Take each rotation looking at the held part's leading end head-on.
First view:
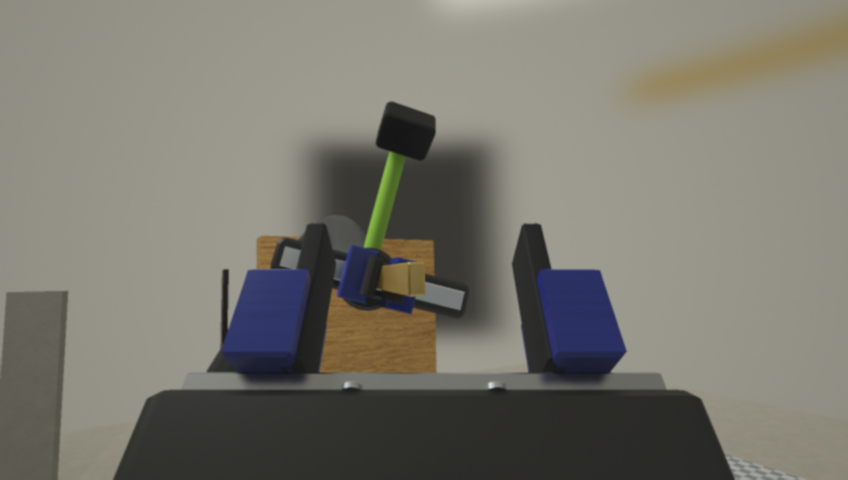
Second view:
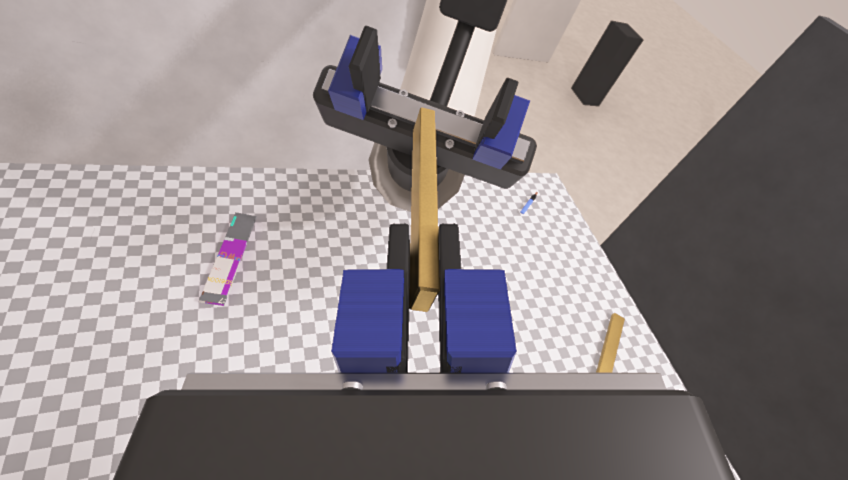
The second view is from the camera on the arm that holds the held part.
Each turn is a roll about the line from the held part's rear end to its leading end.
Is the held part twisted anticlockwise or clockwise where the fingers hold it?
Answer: anticlockwise
